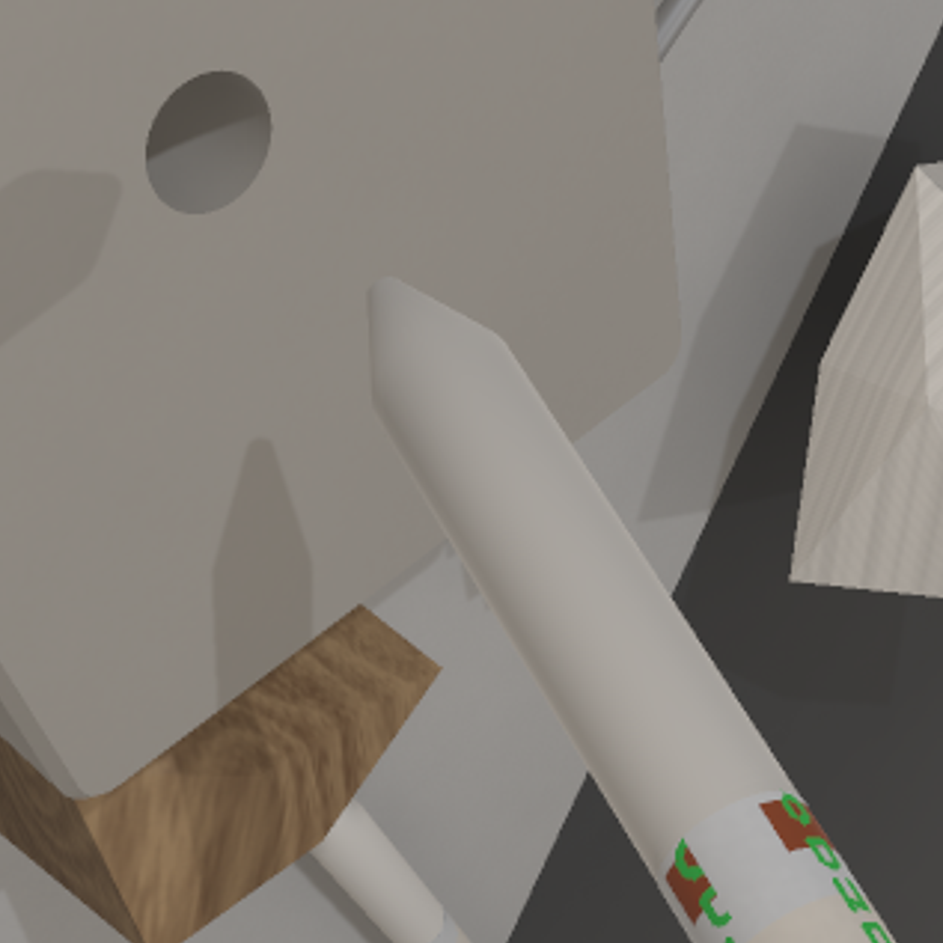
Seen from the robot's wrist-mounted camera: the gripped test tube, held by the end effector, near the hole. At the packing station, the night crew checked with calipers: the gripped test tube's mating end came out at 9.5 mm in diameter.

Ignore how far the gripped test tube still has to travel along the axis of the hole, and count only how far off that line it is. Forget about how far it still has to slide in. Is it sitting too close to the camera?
Yes

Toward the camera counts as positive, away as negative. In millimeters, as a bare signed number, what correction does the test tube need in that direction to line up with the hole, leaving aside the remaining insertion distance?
-2.1

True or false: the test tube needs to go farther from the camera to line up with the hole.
True

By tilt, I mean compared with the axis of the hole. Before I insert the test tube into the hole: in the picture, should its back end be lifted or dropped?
Lifted

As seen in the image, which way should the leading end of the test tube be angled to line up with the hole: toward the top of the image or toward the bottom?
bottom

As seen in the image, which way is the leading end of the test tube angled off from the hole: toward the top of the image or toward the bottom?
top

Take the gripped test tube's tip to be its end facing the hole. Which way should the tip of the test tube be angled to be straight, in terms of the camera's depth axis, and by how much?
Toward the camera, 6.0°

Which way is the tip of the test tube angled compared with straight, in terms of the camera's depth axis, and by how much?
Away from the camera, 6.0°
